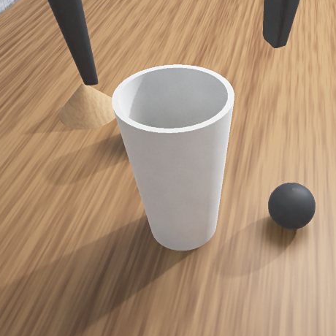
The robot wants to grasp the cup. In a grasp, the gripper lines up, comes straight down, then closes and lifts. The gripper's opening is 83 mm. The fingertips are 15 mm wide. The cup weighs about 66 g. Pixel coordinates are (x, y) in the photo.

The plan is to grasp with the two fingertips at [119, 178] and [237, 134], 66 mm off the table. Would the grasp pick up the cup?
Yes.
